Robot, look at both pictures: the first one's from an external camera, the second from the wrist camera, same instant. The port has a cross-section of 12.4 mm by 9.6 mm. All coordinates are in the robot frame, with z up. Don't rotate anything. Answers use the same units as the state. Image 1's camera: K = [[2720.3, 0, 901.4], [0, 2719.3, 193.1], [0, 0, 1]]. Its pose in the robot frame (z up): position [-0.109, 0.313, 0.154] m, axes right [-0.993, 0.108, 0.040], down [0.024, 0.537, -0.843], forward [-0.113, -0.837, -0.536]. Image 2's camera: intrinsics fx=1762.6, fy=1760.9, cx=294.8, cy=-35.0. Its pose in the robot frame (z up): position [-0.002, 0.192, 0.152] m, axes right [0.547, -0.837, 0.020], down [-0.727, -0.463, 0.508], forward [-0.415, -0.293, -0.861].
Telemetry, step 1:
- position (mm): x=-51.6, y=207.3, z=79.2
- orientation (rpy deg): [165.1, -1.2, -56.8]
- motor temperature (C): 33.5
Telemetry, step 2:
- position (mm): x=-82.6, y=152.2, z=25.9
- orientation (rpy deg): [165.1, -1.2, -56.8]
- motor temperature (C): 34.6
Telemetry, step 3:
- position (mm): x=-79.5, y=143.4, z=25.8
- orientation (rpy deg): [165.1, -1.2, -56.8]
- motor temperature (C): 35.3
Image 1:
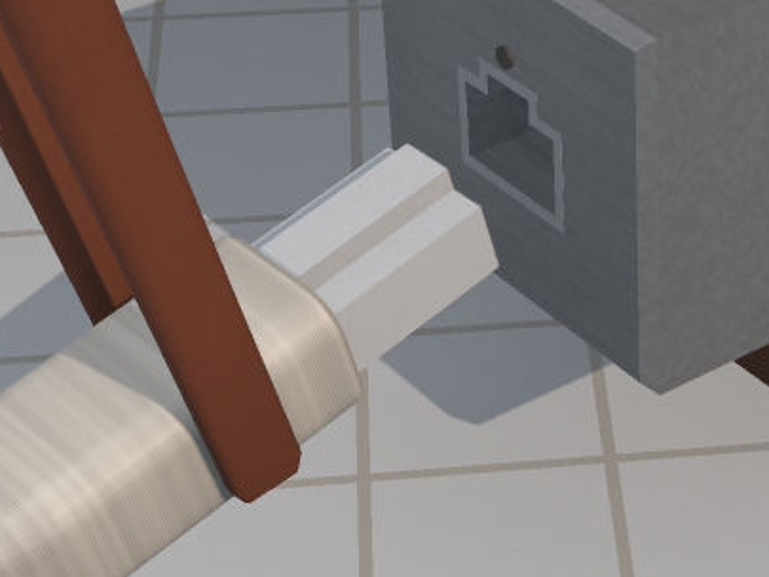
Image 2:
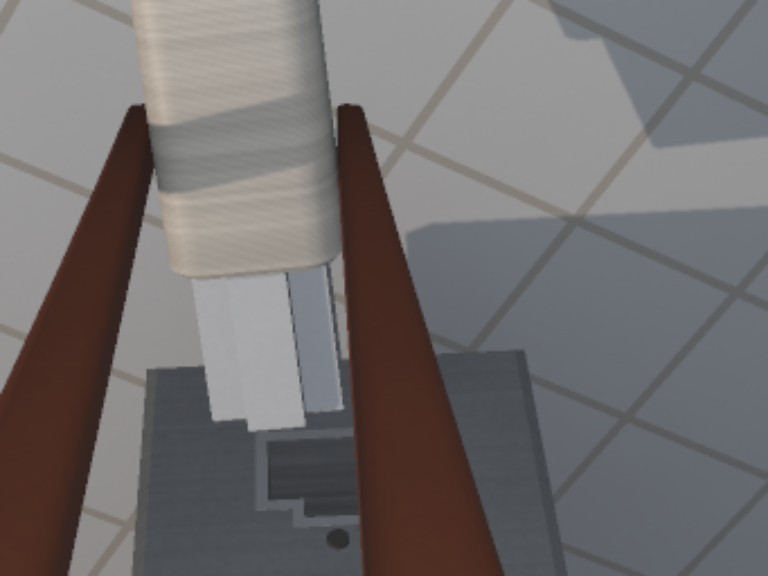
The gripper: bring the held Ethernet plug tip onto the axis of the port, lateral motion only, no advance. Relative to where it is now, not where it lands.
x=2.7, y=-3.7, z=-0.5
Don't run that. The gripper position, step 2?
x=-82.6, y=152.2, z=25.9
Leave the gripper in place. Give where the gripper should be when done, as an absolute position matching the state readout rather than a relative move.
x=-79.5, y=143.4, z=25.8
